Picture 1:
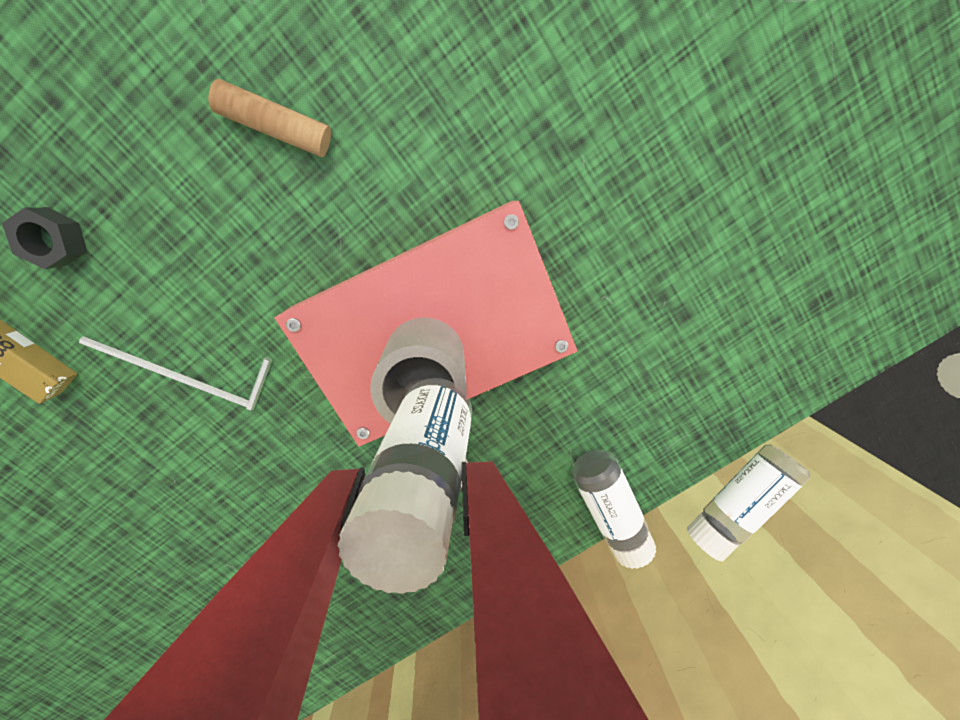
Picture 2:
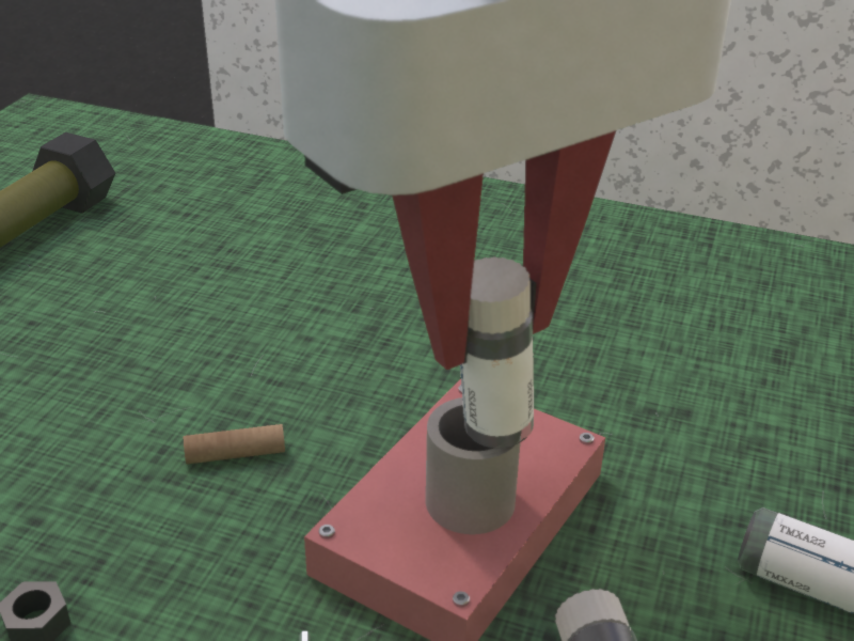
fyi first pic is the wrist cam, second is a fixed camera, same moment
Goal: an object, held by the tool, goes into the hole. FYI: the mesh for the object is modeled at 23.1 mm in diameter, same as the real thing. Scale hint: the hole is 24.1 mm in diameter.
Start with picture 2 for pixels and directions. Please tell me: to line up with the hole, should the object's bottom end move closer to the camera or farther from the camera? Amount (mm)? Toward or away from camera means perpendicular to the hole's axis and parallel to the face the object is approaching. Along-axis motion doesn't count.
0.6 mm farther
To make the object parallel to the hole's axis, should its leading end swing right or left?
Left
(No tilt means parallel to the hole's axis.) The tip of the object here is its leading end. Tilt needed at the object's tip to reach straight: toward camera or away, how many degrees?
Toward, 5°
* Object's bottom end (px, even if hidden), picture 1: [438, 407]
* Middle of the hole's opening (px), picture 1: [418, 390]
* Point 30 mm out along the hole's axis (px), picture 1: [410, 437]
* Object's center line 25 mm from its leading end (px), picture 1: [425, 448]
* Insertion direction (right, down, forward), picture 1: [-0.06, -0.35, 0.93]
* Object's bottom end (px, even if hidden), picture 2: [499, 426]
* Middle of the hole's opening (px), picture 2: [474, 427]
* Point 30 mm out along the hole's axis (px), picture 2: [478, 355]
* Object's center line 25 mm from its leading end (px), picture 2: [496, 371]
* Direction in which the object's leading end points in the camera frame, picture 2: [0.07, 0.77, 0.64]
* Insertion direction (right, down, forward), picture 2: [-0.02, 0.81, 0.58]
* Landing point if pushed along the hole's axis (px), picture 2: [499, 429]
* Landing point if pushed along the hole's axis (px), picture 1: [438, 405]
